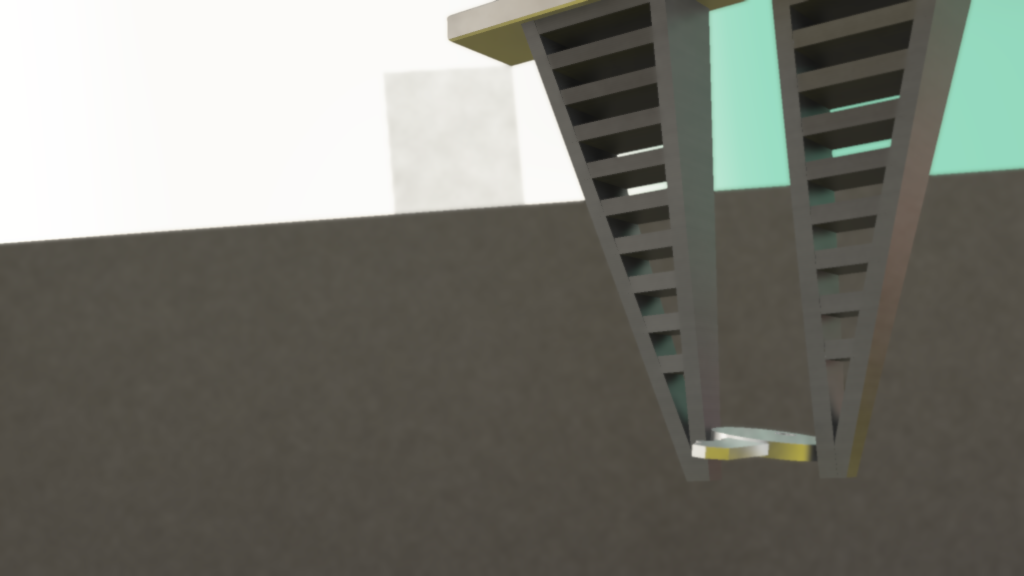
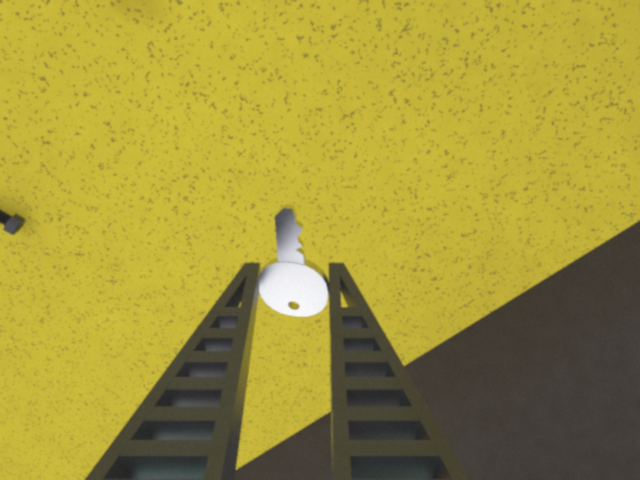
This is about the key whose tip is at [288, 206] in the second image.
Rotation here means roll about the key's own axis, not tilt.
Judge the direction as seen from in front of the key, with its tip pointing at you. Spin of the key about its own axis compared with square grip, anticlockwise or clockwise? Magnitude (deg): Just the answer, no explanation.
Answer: Clockwise, 11°
